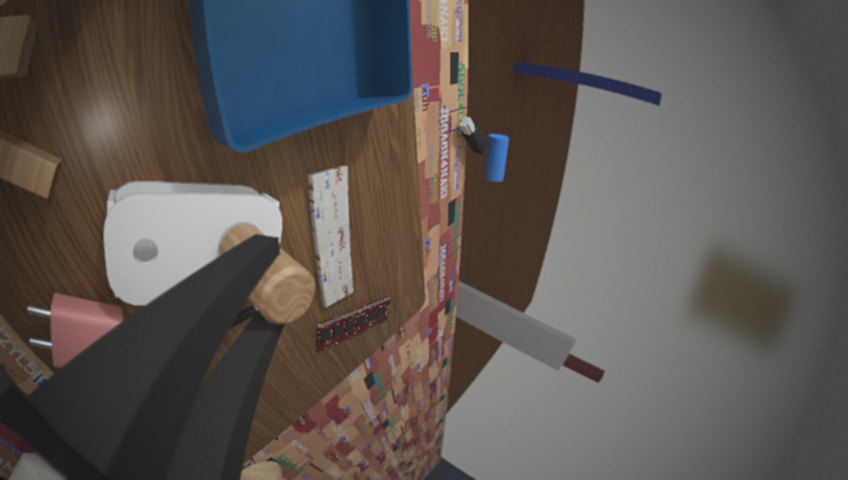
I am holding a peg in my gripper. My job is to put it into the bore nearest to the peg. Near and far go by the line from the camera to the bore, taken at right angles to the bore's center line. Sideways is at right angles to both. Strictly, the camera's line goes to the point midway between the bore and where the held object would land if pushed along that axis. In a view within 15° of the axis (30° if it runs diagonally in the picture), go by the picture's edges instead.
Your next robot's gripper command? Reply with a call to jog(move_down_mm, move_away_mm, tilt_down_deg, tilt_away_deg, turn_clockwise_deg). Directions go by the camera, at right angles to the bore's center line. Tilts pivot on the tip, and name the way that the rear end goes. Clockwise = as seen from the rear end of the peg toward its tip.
jog(0.0, 0.0, 0, 0, 0)
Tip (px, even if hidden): (241, 246)
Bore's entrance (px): (240, 245)
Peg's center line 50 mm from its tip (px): (287, 295)
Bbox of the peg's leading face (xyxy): [222, 226, 259, 265]
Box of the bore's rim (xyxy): [217, 222, 262, 268]
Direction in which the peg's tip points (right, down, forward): [-0.77, -0.36, 0.52]
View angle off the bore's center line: 31 deg
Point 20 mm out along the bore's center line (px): (255, 262)
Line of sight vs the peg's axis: 31 deg
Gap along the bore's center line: 1.1 mm
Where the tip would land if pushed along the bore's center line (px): (240, 245)
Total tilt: 0 deg
